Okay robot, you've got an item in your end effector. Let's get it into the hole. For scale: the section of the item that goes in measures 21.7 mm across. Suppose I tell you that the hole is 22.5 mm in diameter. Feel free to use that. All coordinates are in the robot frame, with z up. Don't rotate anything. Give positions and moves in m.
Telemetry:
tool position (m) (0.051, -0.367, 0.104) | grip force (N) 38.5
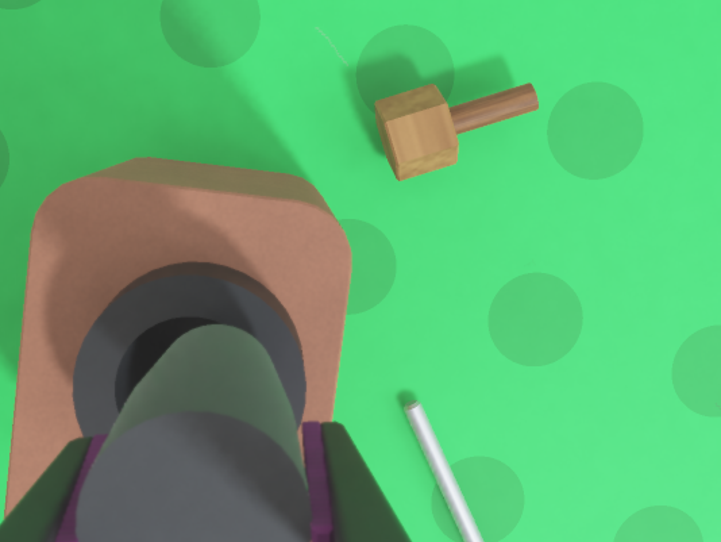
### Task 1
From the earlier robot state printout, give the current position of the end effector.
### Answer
(0.051, -0.367, 0.104)
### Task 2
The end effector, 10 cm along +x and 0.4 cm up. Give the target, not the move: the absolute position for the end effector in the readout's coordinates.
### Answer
(0.151, -0.367, 0.108)
